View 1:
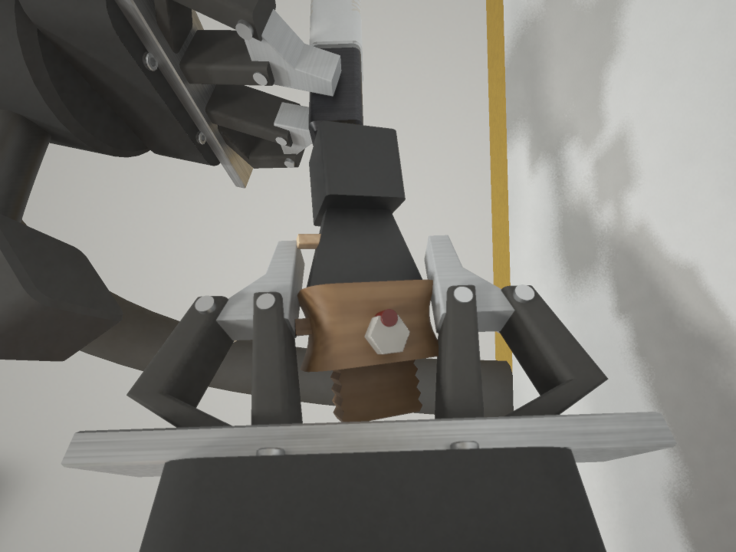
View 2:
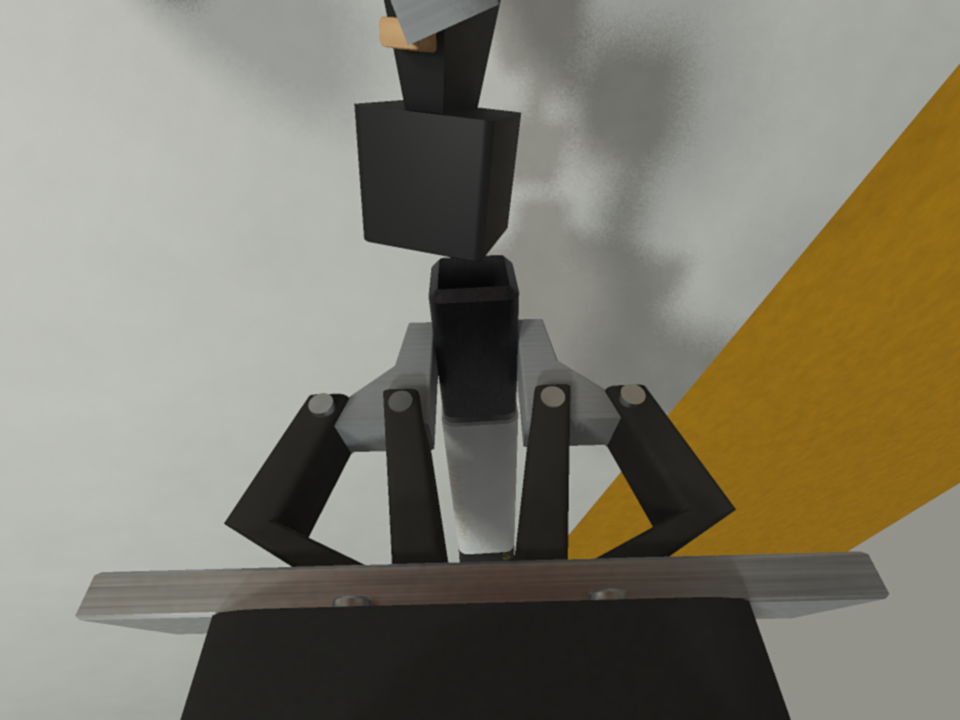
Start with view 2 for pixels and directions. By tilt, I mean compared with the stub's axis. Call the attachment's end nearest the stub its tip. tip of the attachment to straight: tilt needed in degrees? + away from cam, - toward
+3.9°

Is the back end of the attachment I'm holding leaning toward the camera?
No.

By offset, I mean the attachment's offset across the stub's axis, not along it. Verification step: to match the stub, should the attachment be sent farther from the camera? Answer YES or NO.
NO

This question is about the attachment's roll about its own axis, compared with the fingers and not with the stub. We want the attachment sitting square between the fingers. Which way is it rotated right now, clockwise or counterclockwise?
Right now it's rotated clockwise, by 18.6°.

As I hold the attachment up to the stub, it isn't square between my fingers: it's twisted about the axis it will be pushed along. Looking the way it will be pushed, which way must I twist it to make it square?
Counterclockwise

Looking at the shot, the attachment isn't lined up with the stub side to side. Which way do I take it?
Right

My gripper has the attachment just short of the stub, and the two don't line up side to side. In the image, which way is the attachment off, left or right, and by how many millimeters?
Left, 6 mm

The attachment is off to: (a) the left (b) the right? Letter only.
a

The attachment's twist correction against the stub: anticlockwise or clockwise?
The twist correction is anticlockwise.

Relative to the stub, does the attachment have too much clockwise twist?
Yes.

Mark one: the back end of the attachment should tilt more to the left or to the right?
left
